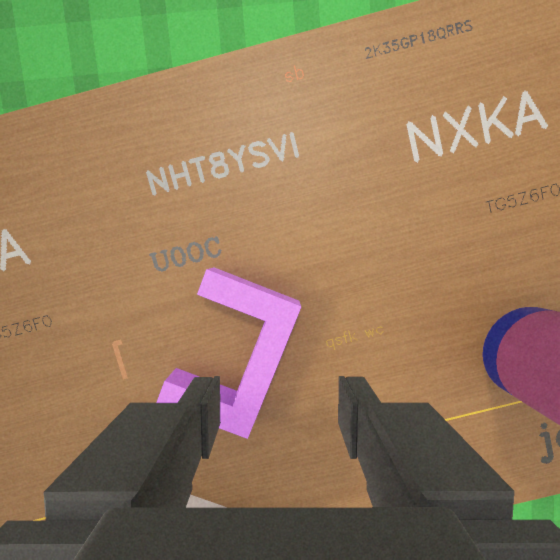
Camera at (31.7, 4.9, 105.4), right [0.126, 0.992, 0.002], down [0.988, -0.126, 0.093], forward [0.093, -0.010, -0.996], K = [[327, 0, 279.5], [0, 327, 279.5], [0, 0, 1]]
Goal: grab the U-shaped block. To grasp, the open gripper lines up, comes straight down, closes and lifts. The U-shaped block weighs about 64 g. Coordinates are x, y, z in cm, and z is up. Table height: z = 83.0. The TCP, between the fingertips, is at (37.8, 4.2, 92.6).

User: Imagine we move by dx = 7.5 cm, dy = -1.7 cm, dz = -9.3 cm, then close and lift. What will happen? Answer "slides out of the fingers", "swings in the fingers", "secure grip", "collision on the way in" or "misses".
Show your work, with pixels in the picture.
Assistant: Open fingertips: (235, 443) and (302, 443)
Their height above the table: 0.3 cm
Way in: clear.
Between the pads: nothing. They close 0.6 cm to the side of it.
Answer: misses

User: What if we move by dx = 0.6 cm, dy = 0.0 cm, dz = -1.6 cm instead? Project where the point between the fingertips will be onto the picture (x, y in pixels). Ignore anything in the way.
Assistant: (281, 397)

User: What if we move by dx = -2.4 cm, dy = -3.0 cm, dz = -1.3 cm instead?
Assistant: (205, 342)

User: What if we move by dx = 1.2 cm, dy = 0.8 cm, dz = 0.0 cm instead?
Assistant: (302, 423)

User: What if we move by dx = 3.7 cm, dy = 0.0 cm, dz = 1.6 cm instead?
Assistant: (291, 513)

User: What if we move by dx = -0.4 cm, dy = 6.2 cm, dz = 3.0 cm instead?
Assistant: (473, 406)

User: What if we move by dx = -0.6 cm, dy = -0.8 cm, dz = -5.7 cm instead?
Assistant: (263, 346)
